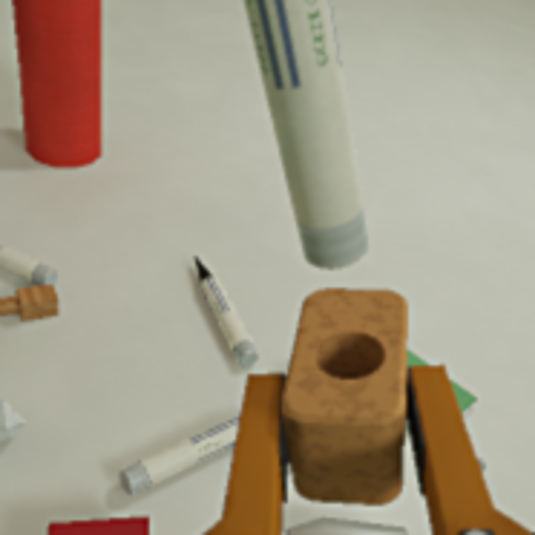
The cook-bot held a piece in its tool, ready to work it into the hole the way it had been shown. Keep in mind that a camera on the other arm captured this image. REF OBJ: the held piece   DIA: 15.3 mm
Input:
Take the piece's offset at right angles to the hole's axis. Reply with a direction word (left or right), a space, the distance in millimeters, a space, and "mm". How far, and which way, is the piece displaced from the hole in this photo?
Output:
left 1.8 mm

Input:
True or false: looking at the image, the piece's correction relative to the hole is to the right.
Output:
True

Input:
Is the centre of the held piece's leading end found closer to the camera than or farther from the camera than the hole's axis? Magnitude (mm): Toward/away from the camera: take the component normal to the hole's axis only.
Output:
6.2 mm farther

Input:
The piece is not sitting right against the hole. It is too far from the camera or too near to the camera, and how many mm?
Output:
Too far from the camera, by 6.2 mm.
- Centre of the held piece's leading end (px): [336, 252]
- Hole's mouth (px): [350, 354]
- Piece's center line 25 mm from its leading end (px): [317, 154]
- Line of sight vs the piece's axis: 55°
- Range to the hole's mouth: 17.0 cm
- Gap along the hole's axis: 26.5 mm
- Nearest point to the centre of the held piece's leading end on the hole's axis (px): [345, 267]
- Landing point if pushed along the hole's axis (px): [341, 338]
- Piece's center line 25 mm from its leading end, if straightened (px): [330, 151]
